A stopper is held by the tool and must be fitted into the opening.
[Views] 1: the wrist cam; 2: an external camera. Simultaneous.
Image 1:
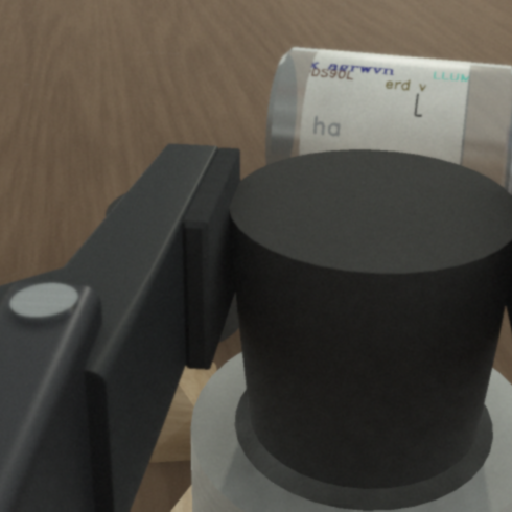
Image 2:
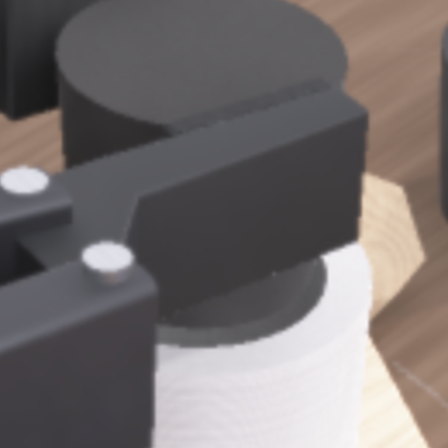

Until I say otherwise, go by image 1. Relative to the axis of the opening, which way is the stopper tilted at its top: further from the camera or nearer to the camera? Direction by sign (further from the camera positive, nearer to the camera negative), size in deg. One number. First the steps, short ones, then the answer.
Lower end at (364, 407)
20 mm back along its center line: (372, 255)
If it were straight, that would be at (373, 255)
The difference has a component of 0.0 px nearer to the camera
At about 4.28 px/mm, that's 0.0 / 4.28 = 0.0 mm
Its top leans asin(0.0 / 20) = 0° that way
So: 0

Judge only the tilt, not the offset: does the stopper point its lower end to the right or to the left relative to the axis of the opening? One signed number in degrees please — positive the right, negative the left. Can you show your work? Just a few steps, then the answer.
Lower end at (364, 407)
20 mm back along its center line: (372, 255)
If it were straight, that would be at (373, 255)
The difference has a component of 1.2 px to the left
At about 9.13 px/mm, that's 1.2 / 9.13 = 0.1 mm
Its top leans asin(0.1 / 20) = 0° that way
So: 0
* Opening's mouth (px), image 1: (363, 417)
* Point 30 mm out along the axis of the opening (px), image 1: (377, 182)
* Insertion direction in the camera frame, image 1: [-0.04, 0.94, 0.35]
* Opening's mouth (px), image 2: (193, 269)
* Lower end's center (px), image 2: (194, 260)
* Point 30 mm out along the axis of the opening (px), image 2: (203, 35)
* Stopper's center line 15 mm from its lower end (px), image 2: (198, 145)
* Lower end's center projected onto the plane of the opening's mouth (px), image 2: (193, 269)
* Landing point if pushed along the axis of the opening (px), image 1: (363, 416)
